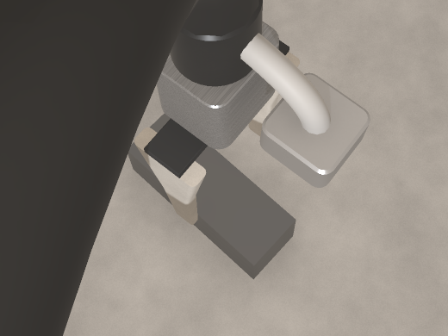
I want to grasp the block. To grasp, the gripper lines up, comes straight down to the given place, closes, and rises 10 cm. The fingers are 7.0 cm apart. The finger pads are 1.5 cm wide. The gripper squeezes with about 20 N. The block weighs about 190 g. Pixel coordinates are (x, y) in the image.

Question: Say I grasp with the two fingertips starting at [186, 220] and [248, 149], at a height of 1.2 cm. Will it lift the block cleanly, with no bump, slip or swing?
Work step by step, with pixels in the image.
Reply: Way in: clear.
The fingers overlap it by 2.9 cm from their tips.
Width at the pads: 4.2 cm
Once gripped, the pads press on it head-on.
Weight: about 190 g
Center of mass: [210, 193], 0.2 cm horizontally from the middle of where it's gripped
The pads can hold that.
Answer: Yes
